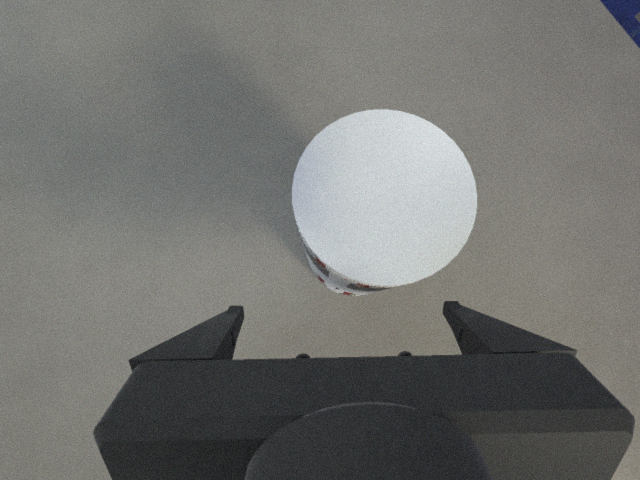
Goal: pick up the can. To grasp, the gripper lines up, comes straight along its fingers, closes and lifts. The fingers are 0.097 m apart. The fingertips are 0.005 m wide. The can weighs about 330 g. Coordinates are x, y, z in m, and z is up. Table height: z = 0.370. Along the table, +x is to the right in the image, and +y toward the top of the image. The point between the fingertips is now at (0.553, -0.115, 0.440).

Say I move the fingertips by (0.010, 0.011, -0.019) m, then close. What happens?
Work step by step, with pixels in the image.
Open fingertips: (271, 289) and (446, 286)
Their height above the table: 0.051 m
Way in: clear.
The fingers overlap it by 0.008 m from their tips.
They only catch its edge, so the first finger pushes it aside.
Answer: A finger catches its edge, and pushes it aside.
